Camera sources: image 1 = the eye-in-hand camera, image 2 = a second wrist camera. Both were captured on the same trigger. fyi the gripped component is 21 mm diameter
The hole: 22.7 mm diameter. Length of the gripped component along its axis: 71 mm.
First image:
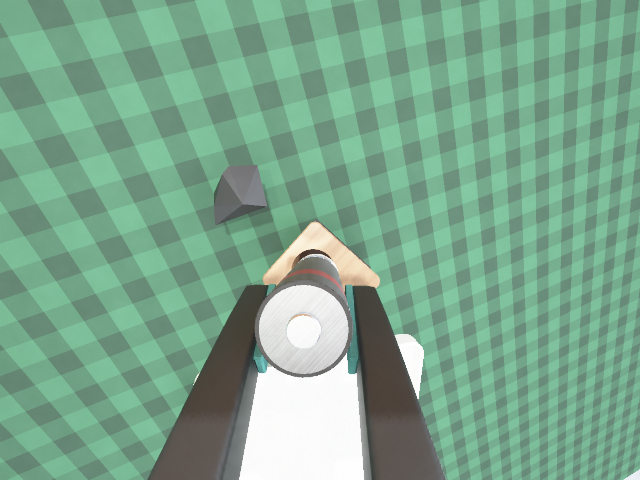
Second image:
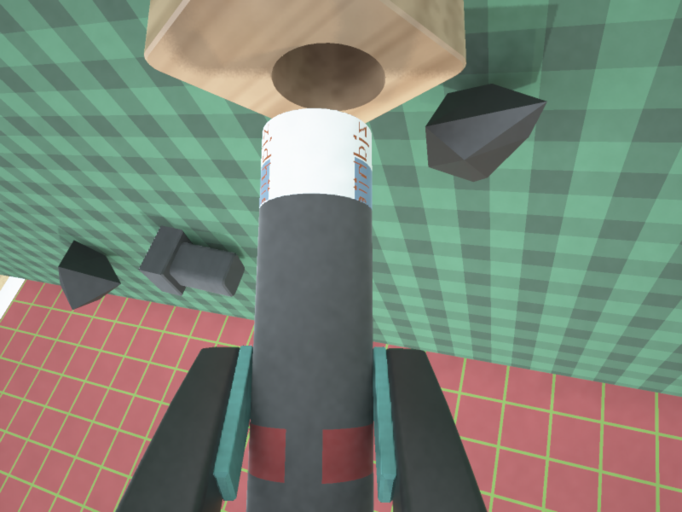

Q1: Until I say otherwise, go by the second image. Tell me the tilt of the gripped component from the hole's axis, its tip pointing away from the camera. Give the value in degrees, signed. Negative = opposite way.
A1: -1
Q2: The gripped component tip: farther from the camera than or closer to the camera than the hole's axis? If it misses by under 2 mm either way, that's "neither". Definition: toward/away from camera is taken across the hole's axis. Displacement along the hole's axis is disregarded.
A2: neither
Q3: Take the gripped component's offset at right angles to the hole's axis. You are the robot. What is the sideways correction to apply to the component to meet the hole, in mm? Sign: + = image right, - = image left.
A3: +2 mm
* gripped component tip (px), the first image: [316, 275]
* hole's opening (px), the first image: [313, 271]
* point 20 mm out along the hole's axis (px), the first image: [311, 278]
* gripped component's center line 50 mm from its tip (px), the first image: [309, 304]
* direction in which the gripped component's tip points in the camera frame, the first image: [0.01, -0.02, 1.00]
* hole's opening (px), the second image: [328, 81]
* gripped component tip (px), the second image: [317, 135]
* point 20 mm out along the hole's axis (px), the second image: [326, 174]
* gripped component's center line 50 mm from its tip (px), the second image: [312, 403]
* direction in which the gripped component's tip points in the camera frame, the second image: [0.01, -0.98, 0.20]
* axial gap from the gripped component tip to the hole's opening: 12 mm
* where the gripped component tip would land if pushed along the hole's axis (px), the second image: [319, 79]
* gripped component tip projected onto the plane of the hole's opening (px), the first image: [316, 271]
